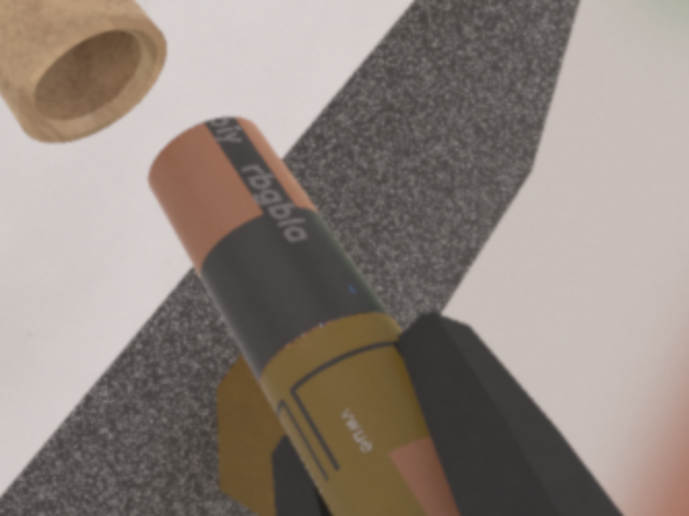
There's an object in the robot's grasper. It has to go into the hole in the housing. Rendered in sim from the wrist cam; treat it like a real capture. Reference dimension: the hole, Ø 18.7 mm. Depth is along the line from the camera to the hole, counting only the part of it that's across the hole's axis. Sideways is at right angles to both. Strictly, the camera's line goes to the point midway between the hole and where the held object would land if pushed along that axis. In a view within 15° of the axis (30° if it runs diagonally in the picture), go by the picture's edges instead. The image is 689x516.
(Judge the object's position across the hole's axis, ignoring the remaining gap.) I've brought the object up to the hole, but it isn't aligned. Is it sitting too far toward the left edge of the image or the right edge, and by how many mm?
The right edge, 6.4 mm
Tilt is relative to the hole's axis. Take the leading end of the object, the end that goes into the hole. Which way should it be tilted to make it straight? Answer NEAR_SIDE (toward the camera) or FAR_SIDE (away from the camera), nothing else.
NEAR_SIDE
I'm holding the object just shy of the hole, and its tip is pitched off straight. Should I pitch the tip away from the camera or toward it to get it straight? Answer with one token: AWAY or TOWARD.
TOWARD
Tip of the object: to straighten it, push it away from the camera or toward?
Toward
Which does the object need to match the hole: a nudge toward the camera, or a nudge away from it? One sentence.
It needs a nudge toward the camera.
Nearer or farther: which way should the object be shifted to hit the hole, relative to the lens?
Nearer
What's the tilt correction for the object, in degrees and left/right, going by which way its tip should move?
5° left
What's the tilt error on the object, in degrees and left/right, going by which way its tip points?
5° right
